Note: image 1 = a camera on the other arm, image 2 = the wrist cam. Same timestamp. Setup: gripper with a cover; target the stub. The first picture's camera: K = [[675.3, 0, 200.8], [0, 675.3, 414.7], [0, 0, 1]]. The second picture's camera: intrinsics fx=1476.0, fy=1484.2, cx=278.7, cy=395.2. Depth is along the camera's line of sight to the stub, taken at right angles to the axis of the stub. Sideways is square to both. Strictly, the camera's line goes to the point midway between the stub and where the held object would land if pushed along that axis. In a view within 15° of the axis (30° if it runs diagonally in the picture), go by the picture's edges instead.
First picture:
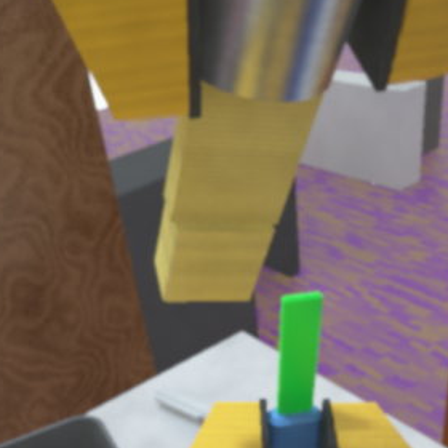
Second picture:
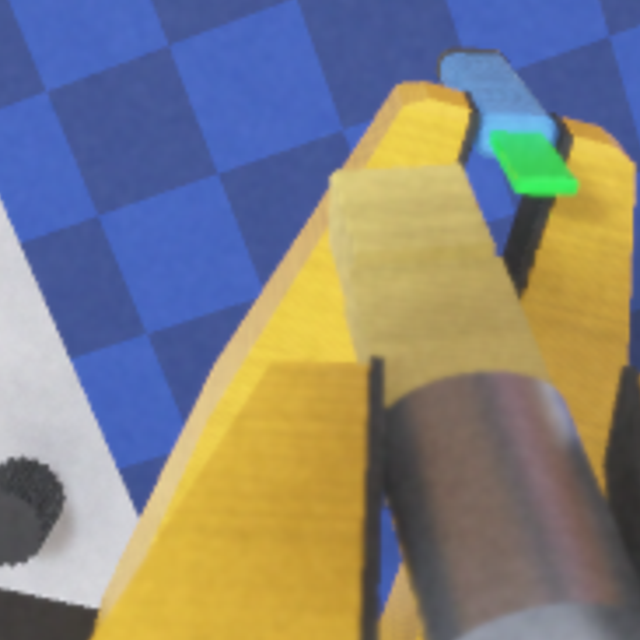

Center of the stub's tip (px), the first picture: (302, 295)
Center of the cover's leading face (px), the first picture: (202, 281)
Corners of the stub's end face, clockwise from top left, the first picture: (281, 294), (320, 290), (324, 295), (284, 300)
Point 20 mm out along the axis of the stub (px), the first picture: (314, 128)
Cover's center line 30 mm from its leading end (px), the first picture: (269, 25)
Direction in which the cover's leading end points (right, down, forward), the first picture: [-0.18, 0.54, 0.82]
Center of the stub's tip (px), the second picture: (547, 187)
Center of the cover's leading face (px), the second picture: (394, 201)
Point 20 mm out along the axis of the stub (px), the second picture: (592, 258)
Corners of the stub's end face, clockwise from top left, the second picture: (516, 177), (579, 179), (577, 196), (515, 194)
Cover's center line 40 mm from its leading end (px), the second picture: (522, 582)
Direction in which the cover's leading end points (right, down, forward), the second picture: [-0.14, -0.67, 0.73]
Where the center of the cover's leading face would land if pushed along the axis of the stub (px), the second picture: (391, 189)
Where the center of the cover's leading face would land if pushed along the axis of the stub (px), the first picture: (203, 309)
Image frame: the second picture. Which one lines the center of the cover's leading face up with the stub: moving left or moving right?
Right
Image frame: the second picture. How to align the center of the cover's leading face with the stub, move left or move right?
Right
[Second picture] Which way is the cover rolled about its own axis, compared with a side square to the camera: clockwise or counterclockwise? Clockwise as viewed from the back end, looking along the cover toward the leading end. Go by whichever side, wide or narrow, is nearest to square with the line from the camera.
Clockwise
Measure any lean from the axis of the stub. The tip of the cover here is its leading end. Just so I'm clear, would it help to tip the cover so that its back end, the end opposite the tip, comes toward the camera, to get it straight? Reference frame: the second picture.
Yes
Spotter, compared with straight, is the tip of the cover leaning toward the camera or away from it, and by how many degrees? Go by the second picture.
Toward the camera, 22°
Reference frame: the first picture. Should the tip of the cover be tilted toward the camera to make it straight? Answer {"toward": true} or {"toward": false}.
{"toward": true}
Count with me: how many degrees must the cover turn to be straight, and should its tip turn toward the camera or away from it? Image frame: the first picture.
17 degrees, toward the camera.
